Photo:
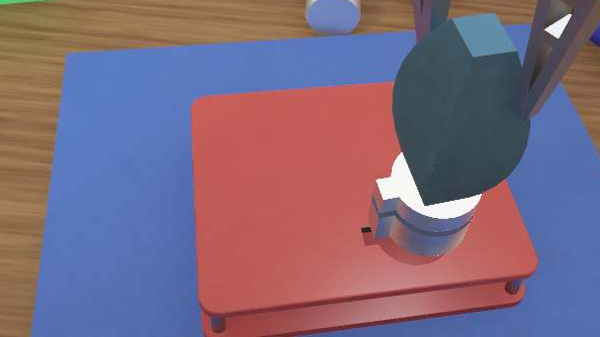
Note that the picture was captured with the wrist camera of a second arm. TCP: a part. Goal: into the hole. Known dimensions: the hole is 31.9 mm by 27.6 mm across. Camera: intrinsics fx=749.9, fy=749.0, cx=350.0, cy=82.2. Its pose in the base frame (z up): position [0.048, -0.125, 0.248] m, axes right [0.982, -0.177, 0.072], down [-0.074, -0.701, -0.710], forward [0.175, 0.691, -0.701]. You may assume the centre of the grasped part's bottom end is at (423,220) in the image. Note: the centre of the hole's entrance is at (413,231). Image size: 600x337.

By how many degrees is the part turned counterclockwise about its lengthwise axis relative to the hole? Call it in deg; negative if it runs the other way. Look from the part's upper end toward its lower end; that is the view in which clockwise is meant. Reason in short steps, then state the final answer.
Across its lower end, its midline runs from (379,228) to (467,211)
Matched to the hole, that would run from (377,224) to (468,215)
So it's rolled about 6° counterclockwise
Final answer: 6
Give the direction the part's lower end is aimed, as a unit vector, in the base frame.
[-0.02, 0.05, -1.00]
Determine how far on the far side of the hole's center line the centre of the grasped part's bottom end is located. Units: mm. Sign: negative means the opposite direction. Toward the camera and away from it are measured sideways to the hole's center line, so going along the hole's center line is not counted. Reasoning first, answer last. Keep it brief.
Lower end at (423,220), hole at (413,231)
Gap along the axis ≈ 27.1 mm
Pushed straight in, it lands at (412,266)
Its miss has a component of 34.1 px to the near side
Scale that way ≈ 2.43 px/mm
Offset = 34.1 / 2.43 = 14.0 mm
Final answer: -14.0
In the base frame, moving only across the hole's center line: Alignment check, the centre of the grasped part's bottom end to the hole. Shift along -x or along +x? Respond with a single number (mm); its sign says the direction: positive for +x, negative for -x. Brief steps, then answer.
Move right ≈ -2.7 mm, along [0.91, -0.42, 0.00]
Move to the far side ≈ 14.0 mm, along [0.42, 0.91, 0.00]
x: -2.7 × 0.91 + 14.0 × 0.42 = 3.4 mm
Final answer: 3.4
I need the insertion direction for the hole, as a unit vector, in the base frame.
[0.00, 0.00, -1.00]
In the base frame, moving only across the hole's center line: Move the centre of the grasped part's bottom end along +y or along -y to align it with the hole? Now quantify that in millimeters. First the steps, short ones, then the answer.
Move right ≈ -2.7 mm, along [0.91, -0.42, 0.00]
Move to the far side ≈ 14.0 mm, along [0.42, 0.91, 0.00]
y: -2.7 × -0.42 + 14.0 × 0.91 = 13.9 mm
Final answer: +y, 13.9 mm
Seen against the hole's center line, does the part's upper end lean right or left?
right
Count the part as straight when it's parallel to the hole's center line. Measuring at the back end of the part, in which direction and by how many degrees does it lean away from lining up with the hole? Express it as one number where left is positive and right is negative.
-2°
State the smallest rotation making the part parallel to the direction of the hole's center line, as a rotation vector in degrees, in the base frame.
[-3, -1, 0]
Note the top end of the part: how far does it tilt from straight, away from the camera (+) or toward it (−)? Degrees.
-2°
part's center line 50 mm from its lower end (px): (456,118)
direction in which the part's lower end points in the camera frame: [-0.10, 0.67, 0.73]
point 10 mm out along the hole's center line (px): (416,214)
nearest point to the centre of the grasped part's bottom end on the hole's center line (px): (423,184)
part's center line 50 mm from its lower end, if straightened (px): (450,111)
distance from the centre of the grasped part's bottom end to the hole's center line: 14.3 mm
